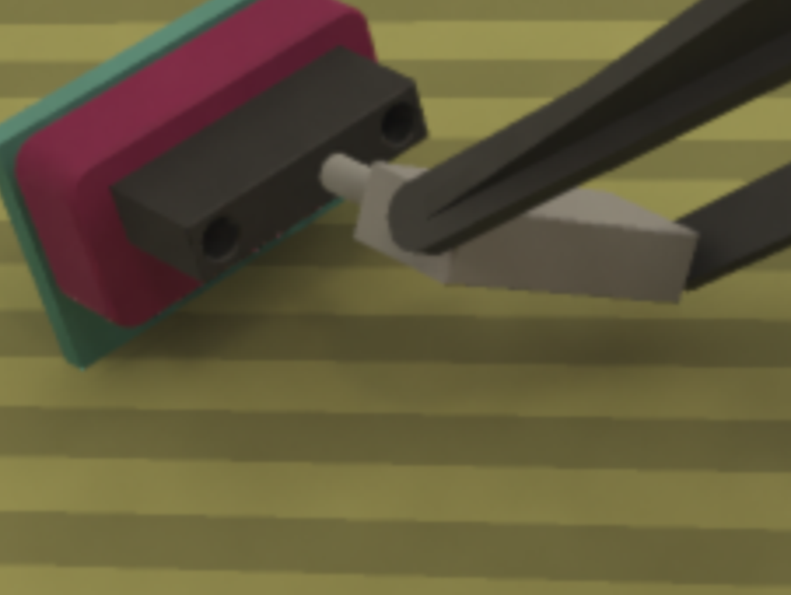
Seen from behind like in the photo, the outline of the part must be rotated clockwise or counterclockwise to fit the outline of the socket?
counterclockwise
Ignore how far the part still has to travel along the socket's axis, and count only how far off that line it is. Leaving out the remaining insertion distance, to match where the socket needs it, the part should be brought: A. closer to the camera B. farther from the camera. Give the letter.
A
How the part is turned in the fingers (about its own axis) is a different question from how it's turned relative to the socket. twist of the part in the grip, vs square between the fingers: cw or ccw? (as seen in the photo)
ccw
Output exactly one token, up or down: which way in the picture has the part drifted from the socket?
up
